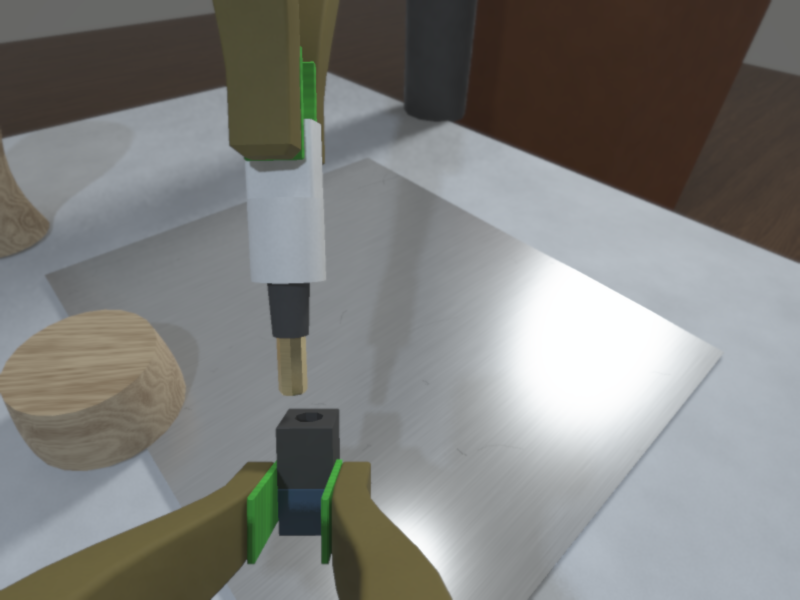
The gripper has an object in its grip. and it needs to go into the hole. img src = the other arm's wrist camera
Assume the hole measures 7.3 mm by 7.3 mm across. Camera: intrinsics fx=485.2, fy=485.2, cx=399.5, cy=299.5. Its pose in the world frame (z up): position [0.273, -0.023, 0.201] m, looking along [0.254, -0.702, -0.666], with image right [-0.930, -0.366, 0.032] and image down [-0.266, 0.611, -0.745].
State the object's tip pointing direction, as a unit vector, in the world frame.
[-0.24, 0.51, -0.83]

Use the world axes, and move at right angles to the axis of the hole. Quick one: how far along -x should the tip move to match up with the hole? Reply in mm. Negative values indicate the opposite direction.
3.8
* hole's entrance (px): (309, 417)
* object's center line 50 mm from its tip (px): (285, 201)

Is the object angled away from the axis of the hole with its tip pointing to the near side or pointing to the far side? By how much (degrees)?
far side, 1°

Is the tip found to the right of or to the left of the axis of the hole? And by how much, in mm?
left, 4.0 mm

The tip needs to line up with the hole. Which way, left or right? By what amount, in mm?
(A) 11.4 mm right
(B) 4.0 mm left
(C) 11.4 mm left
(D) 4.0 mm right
D

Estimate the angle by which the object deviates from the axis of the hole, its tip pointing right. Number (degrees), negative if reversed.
1
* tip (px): (293, 392)
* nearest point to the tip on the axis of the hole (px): (308, 392)
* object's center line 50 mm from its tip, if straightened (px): (288, 201)
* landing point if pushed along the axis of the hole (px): (294, 416)
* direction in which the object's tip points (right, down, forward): [0.01, 0.99, 0.13]

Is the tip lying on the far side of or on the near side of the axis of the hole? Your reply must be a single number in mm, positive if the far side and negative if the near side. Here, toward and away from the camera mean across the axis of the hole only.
0.9

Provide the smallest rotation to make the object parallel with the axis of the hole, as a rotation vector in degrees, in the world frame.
[1, 0, 0]
